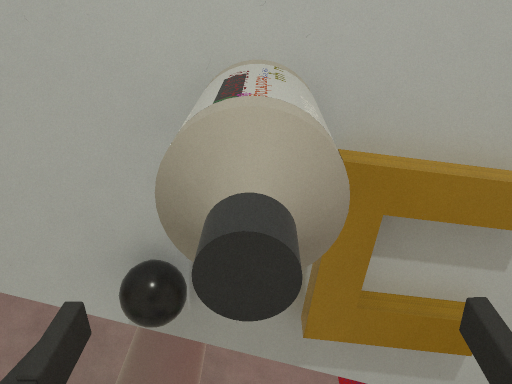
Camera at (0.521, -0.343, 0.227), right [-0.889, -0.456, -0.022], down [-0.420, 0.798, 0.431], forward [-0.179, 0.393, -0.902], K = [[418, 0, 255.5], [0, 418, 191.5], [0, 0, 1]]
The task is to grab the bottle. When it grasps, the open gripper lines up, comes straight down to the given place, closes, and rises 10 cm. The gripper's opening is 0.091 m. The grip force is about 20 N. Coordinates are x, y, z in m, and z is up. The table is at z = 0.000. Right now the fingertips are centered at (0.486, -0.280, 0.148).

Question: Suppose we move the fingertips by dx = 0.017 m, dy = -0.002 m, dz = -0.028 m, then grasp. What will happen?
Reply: It's held firmly, and lifts cleanly.

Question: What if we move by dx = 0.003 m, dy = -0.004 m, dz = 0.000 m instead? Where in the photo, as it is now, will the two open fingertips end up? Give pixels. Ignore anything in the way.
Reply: (83, 302) and (464, 297)

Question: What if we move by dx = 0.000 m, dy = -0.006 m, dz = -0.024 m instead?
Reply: (127, 245) and (440, 240)

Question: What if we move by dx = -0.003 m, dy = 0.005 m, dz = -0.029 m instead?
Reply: (127, 268) and (418, 264)
